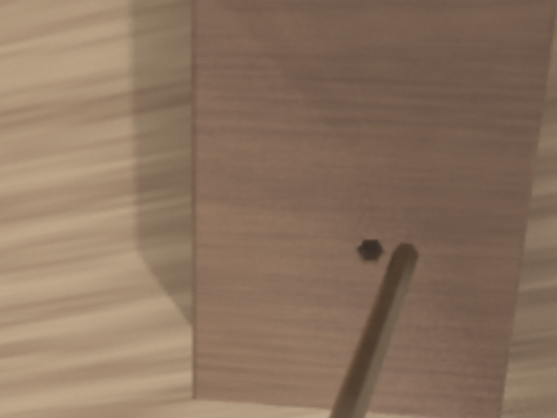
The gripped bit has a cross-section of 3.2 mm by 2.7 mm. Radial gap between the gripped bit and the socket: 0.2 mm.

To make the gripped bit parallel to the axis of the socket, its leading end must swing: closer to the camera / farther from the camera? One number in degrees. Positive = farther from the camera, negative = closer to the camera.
5

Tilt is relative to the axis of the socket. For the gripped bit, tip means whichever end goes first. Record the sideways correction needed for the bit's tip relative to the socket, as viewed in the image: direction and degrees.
Left, 15°

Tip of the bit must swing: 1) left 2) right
1

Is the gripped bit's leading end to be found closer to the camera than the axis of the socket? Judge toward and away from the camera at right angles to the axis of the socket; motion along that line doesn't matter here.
Yes

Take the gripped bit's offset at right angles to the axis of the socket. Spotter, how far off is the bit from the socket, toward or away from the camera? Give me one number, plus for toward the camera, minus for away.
+3.6 mm

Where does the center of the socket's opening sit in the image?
(370, 251)

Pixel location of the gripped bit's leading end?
(406, 252)

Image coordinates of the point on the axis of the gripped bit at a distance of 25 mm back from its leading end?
(360, 380)

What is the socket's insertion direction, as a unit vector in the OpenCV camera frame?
[0.11, -0.33, 0.94]

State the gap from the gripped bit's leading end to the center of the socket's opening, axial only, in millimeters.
9.6 mm

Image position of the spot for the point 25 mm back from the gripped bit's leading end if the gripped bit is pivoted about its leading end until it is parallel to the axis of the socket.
(426, 359)

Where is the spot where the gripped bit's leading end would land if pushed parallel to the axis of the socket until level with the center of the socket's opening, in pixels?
(401, 222)
